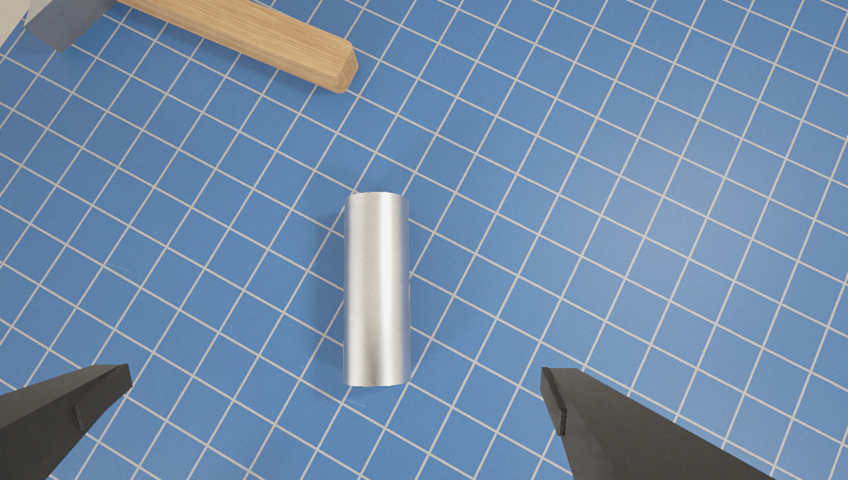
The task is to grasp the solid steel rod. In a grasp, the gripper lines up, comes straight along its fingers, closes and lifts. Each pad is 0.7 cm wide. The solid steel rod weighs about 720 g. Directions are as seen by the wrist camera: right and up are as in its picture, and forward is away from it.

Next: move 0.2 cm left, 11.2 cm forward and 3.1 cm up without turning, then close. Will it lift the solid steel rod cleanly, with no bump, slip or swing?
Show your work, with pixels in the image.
Open fingertips: [269, 249] and [480, 249]
Their height above the table: 2.8 cm
Way in: clear.
The fingers overlap it by 0.9 cm from their tips.
They meet a corner or a slope.
That's too steep for friction to hold.
Answer: No
